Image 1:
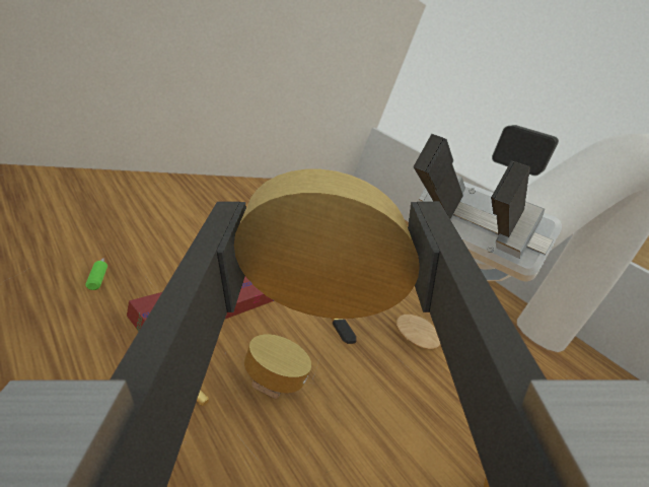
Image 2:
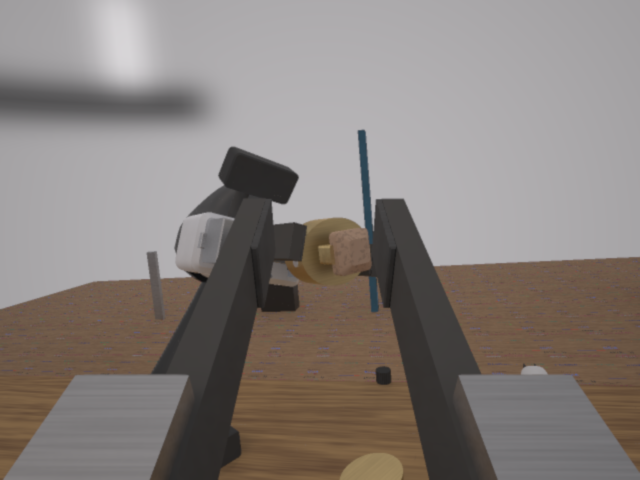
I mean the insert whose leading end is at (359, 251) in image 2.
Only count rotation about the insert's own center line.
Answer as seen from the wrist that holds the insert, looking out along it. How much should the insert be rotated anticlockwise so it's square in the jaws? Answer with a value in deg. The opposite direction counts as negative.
19

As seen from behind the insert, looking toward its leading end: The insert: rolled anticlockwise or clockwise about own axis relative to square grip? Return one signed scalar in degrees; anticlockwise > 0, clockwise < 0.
-19

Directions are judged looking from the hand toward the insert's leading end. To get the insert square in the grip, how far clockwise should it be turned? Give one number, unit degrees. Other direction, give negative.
-19
